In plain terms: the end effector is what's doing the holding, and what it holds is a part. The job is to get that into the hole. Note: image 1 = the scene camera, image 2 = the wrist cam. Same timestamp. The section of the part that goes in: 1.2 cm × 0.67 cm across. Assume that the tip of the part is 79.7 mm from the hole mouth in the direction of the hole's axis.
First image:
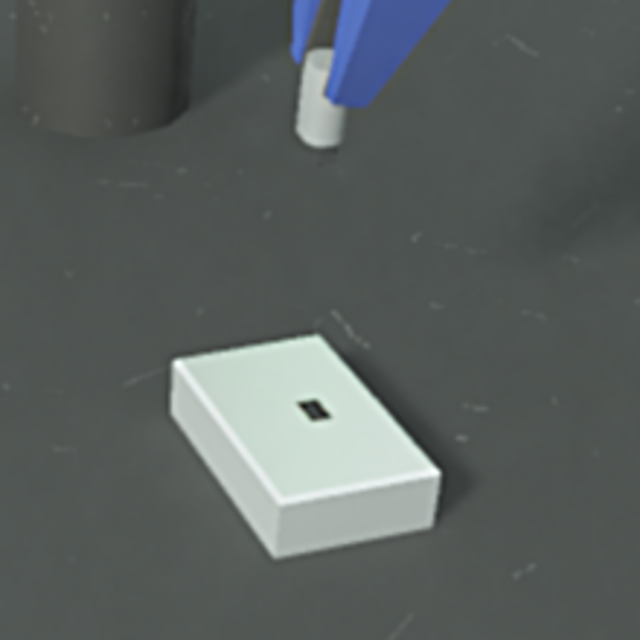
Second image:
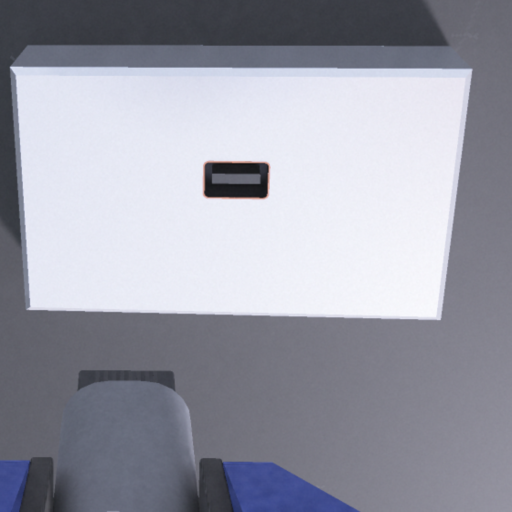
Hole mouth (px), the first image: (314, 410)
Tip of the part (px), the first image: (317, 155)
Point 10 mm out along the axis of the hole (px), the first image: (317, 383)
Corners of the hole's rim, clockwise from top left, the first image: (295, 402), (316, 398), (333, 418), (311, 422)
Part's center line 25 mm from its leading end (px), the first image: (327, 76)
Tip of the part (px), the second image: (126, 392)
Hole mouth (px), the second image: (236, 180)
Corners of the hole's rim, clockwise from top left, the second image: (204, 162), (269, 162), (267, 198), (204, 197)
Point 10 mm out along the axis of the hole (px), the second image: (236, 198)
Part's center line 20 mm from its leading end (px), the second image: (126, 493)
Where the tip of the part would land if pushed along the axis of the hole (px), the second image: (160, 178)
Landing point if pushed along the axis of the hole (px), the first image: (295, 387)
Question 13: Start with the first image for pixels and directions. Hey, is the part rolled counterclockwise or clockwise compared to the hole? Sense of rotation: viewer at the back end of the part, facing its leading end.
Clockwise
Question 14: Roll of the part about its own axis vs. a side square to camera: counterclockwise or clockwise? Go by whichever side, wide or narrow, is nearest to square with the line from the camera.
Counterclockwise
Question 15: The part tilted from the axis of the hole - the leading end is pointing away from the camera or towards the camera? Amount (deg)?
Away, 4.8°
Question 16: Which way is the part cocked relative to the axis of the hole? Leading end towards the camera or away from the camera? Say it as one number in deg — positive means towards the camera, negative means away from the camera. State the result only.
-4.8
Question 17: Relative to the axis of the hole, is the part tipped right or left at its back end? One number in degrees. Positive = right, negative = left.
+1.3
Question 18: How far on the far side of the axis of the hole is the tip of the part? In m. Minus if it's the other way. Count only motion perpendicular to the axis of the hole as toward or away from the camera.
+0.0134
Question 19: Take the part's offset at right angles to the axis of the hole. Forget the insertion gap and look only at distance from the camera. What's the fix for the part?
Move it toward the camera.
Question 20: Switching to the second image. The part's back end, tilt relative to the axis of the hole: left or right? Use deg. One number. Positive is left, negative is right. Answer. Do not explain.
-4.9
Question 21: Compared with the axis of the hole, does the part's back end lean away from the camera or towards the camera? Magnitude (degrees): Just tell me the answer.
Away, 0.8°
